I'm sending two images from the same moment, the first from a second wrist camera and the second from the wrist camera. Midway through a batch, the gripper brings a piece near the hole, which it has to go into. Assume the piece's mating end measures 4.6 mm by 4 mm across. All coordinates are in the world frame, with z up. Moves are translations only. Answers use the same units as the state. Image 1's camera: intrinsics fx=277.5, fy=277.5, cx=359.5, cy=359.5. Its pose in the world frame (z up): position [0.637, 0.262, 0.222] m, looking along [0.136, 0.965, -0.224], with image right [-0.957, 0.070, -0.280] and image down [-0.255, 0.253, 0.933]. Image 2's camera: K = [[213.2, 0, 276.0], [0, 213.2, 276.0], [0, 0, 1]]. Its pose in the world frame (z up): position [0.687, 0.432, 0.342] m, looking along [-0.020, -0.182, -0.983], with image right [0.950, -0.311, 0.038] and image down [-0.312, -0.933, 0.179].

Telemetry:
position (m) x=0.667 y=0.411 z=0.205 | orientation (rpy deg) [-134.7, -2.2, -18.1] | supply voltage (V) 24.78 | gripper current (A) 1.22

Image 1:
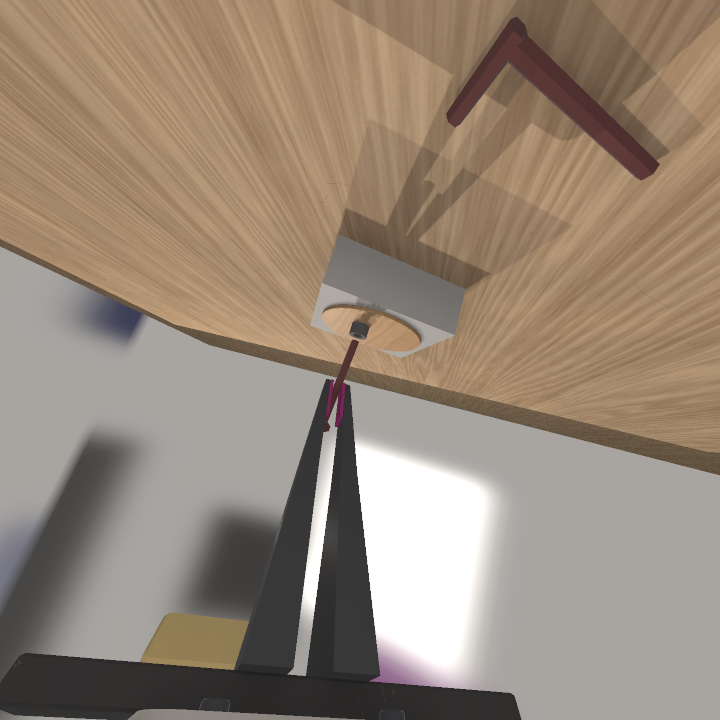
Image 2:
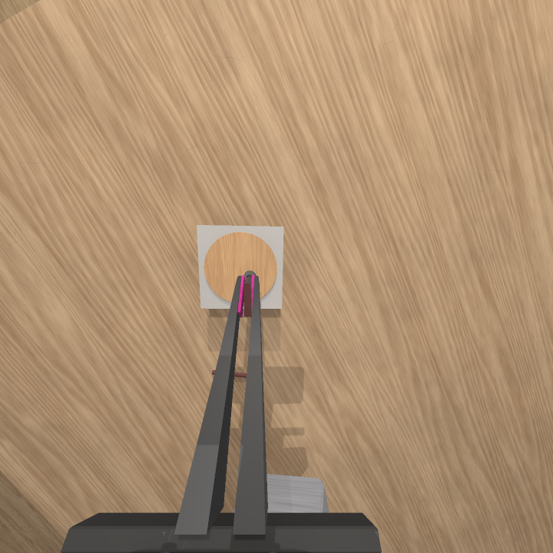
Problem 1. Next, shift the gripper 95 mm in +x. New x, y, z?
x=0.762 y=0.411 z=0.205
